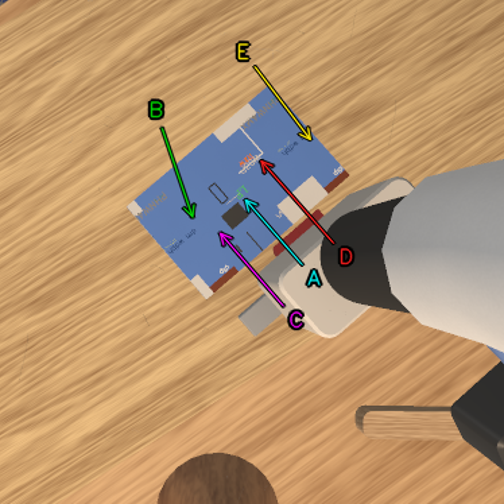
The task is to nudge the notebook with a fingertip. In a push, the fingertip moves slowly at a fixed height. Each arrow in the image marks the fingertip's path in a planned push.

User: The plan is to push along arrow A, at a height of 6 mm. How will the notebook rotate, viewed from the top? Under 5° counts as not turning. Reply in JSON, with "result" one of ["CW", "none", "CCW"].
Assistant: {"result": "none"}
